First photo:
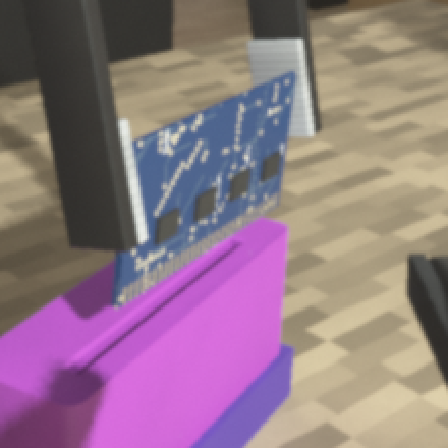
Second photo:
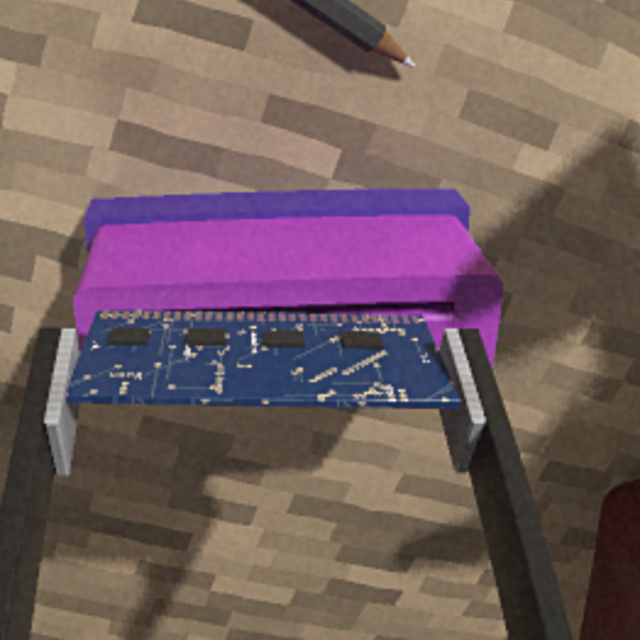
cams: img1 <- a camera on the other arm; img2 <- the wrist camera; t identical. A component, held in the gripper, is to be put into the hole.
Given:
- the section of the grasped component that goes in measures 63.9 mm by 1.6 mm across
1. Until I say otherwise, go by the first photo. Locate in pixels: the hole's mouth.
(164, 296)
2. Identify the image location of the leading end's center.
(204, 251)
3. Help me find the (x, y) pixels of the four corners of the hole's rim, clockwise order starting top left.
(65, 366), (231, 236), (243, 240), (78, 371)
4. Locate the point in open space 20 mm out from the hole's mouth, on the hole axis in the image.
(167, 209)
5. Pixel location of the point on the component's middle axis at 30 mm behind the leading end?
(219, 118)
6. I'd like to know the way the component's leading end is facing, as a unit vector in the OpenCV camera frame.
[-0.11, 0.93, 0.36]
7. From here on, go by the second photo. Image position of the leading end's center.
(260, 315)
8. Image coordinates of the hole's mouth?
(300, 314)
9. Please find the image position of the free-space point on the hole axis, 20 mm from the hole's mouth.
(310, 364)
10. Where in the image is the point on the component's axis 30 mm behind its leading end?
(263, 392)
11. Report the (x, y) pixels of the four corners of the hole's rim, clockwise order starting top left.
(140, 313), (455, 303), (453, 316), (141, 326)
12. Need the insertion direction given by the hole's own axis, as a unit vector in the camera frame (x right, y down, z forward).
[0.00, -0.51, 0.86]
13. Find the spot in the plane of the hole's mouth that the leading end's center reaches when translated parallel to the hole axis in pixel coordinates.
(258, 297)
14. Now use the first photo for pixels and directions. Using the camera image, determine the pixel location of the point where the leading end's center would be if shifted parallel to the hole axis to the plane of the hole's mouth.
(202, 284)
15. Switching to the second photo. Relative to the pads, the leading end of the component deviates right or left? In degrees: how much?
right, 2°
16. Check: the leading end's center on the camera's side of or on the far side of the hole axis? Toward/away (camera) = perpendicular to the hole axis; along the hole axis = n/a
camera's side
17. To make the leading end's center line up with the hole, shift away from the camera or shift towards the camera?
away
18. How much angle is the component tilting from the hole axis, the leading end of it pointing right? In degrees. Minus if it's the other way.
+1
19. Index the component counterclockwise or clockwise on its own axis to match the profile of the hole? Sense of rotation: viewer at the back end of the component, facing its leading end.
counterclockwise
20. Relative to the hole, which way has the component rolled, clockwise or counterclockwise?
clockwise
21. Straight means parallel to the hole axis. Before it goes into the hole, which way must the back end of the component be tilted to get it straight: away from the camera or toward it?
The back end must be tilted 3° away from the camera.
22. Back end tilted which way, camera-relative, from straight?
Toward the camera.
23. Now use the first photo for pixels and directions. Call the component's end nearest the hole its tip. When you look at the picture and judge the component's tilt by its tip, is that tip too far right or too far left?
The tip is too far left.
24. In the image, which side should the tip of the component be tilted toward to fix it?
Right
